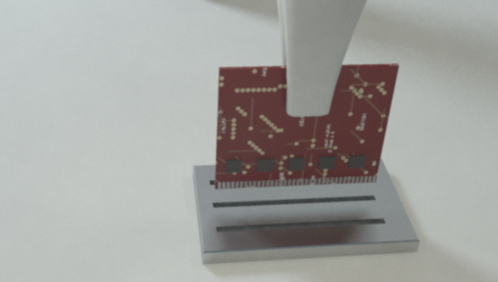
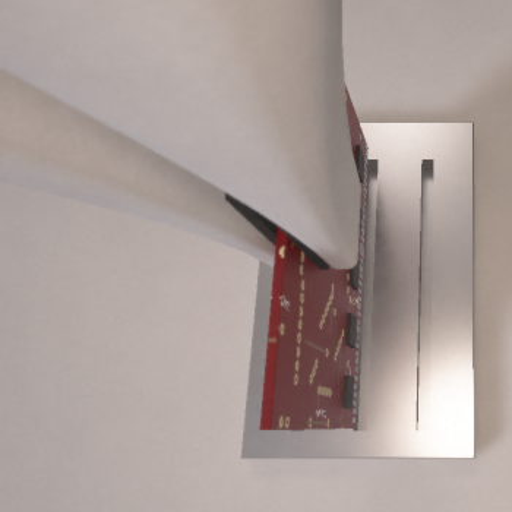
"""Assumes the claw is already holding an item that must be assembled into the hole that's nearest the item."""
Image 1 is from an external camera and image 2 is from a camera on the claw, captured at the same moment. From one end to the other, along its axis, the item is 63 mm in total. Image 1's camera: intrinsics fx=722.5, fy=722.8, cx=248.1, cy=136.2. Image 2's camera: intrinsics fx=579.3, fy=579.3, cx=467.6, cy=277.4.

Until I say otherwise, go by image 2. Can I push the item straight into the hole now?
Yes. It's lined up and straight, so guide it straight in.
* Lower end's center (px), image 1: (296, 184)
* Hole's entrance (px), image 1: (295, 201)
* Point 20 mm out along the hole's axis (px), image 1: (299, 167)
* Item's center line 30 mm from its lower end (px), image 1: (302, 131)
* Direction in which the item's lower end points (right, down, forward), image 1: [-0.05, 0.81, 0.58]
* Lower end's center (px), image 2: (359, 279)
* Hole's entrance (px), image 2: (366, 286)
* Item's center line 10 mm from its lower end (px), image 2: (351, 269)
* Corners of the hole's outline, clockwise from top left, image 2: (366, 159), (378, 159), (367, 430), (353, 430)
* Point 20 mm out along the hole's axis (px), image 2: (352, 267)
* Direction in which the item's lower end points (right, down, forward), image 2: [0.00, 0.25, 0.97]
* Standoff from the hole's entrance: 10 mm
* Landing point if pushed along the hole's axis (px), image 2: (365, 288)
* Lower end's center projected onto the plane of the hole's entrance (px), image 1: (294, 201)

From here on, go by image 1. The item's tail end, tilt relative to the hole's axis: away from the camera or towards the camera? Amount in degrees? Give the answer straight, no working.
0°
